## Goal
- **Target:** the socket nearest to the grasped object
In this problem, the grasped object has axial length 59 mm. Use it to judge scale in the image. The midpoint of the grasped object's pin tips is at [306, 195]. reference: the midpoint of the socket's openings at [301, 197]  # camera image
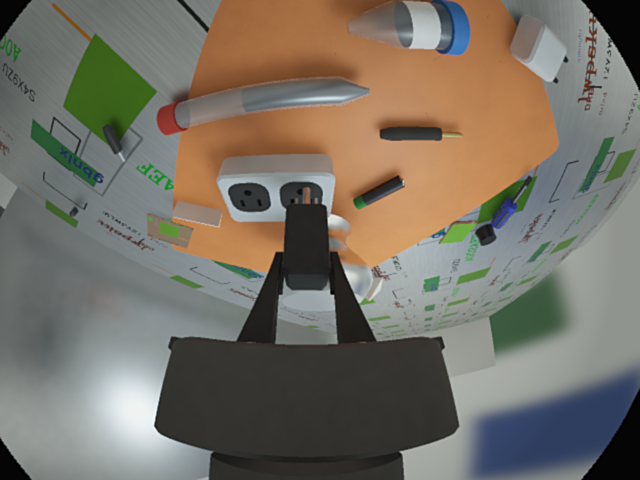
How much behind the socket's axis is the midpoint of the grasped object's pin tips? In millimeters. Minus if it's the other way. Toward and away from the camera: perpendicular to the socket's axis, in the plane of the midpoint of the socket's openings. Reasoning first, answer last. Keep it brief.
Leading end at [306, 195], socket at [301, 197]
Gap along the axis ≈ 7.0 mm
Pushed straight in, it lands at [306, 187]
Its miss has a component of 10.0 px toward the viewer
Scale that way ≈ 0.98 px/mm
Offset = 10.0 / 0.98 = 10.2 mm
So: -10.2
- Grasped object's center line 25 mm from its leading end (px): [306, 227]
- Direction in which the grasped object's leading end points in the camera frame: [0.00, -0.86, 0.51]
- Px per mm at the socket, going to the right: 1.4
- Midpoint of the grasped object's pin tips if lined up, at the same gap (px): [301, 205]
